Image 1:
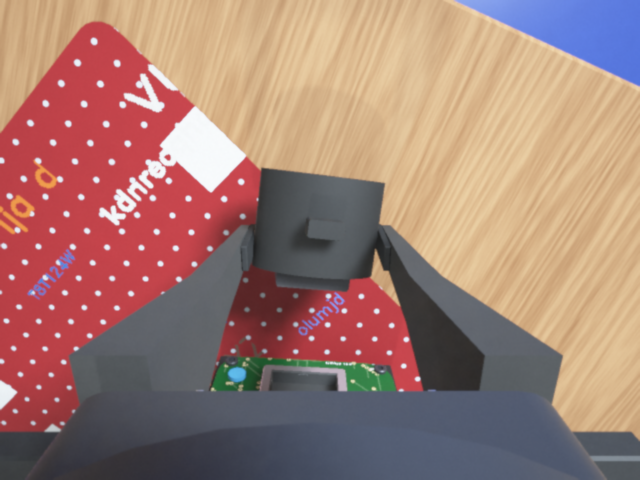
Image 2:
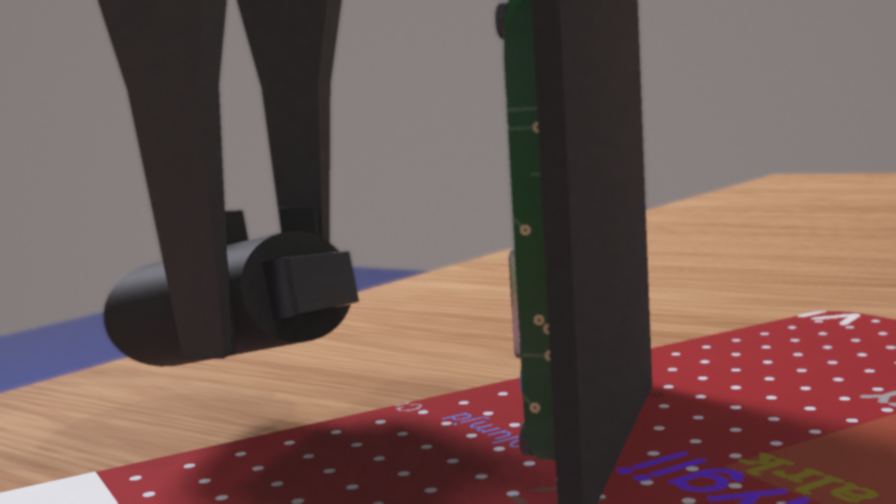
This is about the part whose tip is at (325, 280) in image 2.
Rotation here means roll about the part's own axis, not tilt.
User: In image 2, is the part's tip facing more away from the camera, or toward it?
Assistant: toward
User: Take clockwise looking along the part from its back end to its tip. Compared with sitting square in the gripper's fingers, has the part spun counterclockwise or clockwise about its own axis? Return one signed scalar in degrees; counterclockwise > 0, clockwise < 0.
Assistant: +8
